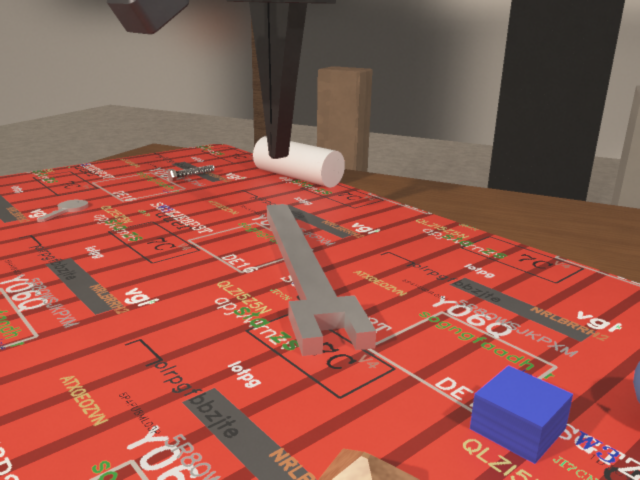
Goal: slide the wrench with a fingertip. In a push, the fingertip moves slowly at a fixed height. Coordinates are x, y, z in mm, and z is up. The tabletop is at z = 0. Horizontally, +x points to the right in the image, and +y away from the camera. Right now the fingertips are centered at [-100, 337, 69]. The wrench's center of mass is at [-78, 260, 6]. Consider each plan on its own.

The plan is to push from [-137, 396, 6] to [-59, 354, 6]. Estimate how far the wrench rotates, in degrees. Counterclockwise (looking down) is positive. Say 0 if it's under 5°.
-18

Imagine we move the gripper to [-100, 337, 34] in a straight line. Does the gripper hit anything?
No

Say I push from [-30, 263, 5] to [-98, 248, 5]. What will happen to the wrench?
It slides, and turns clockwise by about 15° (seen from above).

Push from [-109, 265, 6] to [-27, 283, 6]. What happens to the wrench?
It slides, and turns clockwise by about 35° (seen from above).

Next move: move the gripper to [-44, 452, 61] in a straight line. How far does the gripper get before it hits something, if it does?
All the way

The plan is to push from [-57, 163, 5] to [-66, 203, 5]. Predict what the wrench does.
It slides along with almost no turn.

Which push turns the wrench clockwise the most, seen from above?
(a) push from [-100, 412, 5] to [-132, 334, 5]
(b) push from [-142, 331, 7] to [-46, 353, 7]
(b)

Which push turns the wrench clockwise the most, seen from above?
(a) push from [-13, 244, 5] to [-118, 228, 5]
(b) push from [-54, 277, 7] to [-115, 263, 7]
(a)

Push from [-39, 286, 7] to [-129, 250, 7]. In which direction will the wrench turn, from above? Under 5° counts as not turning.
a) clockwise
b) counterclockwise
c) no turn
b

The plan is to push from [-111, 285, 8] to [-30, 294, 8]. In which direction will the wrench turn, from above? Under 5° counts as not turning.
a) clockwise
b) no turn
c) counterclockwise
a
